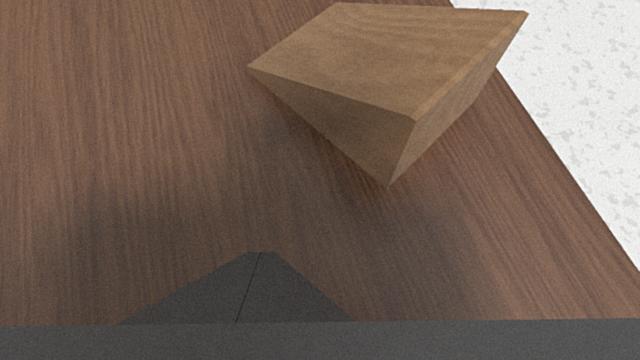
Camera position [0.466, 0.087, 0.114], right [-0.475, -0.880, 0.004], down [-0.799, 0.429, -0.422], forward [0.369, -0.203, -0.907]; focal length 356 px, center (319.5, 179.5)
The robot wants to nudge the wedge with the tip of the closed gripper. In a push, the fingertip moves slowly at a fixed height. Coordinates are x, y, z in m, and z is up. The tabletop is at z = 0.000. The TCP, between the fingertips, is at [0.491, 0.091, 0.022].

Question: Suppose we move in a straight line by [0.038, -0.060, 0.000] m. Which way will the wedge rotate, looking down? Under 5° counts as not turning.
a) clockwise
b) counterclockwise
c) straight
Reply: c

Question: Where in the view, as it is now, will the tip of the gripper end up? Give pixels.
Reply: [379, 73]

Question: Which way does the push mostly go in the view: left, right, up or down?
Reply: up

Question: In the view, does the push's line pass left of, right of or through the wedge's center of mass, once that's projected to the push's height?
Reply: Through it

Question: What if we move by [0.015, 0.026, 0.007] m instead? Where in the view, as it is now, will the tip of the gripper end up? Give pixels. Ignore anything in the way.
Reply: [133, 250]
